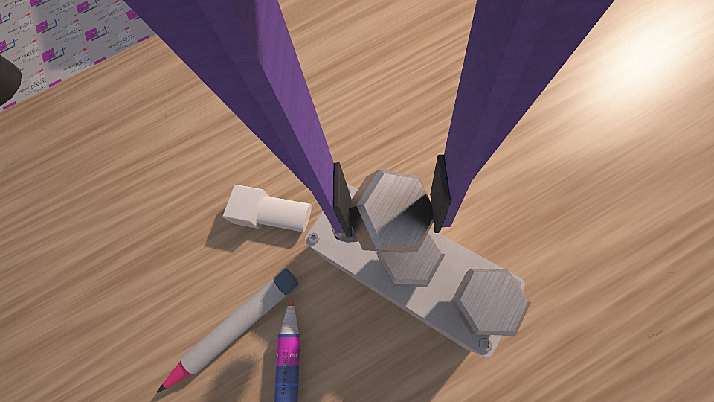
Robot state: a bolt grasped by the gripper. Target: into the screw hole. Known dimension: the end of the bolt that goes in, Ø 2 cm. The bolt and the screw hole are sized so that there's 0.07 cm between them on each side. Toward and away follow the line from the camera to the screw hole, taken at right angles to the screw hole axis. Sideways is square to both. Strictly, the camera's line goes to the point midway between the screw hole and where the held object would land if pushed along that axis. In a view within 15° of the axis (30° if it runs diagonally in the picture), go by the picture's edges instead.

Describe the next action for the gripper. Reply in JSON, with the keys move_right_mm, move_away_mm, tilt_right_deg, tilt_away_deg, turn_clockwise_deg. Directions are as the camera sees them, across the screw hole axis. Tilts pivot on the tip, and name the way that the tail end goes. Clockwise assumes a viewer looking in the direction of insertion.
{"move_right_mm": -0.9, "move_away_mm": 9.4, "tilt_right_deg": -21, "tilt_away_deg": 23, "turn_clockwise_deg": 0}
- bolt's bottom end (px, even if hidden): (347, 224)
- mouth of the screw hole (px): (346, 225)
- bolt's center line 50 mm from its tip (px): (390, 213)
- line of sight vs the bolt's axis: 21 deg
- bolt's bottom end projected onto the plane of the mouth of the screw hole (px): (354, 237)
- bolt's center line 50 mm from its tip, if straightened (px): (330, 190)
